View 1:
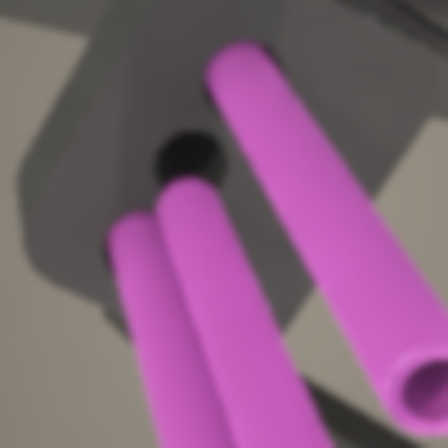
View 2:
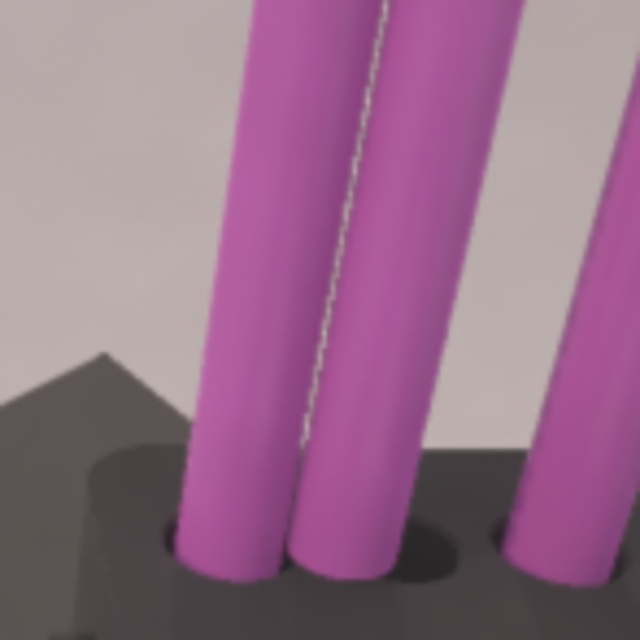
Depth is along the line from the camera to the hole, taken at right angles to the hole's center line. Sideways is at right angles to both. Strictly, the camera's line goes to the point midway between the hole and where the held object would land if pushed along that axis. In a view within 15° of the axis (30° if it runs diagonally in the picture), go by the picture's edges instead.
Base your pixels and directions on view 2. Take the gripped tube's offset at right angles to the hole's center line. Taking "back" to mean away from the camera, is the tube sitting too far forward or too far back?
too far forward
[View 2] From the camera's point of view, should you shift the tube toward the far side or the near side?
The far side
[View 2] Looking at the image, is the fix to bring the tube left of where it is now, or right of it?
The fix is to bring it right.
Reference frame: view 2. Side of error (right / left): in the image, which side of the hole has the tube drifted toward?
Left
